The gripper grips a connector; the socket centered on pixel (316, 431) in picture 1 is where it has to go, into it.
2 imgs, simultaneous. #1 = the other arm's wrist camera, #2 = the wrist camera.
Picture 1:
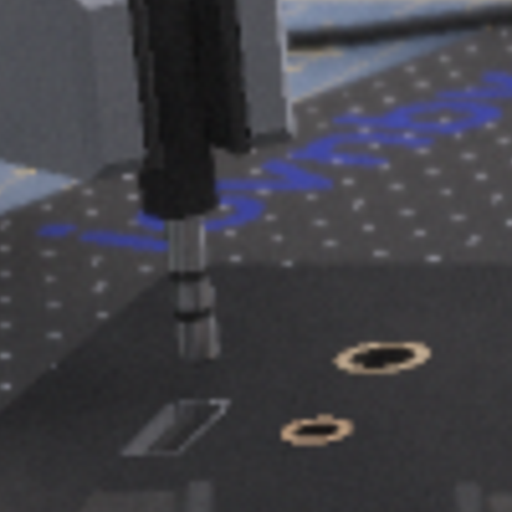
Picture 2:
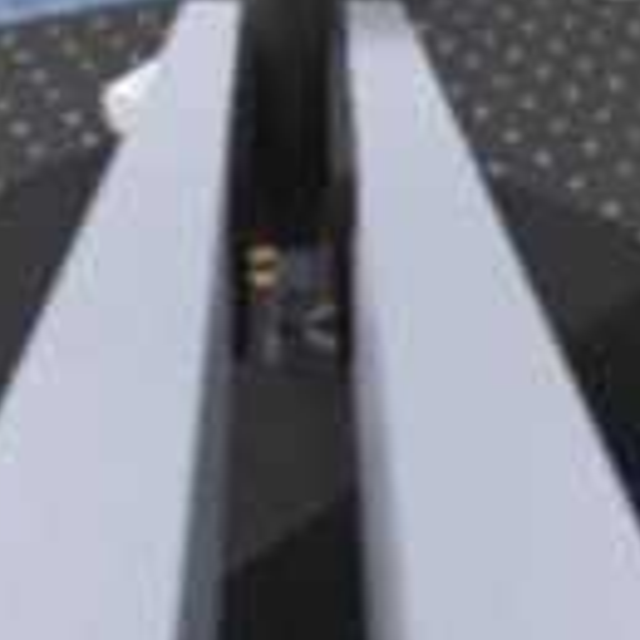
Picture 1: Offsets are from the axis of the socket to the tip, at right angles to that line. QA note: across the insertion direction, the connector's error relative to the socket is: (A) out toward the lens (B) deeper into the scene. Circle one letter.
B
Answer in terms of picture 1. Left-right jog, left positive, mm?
-9.2 mm
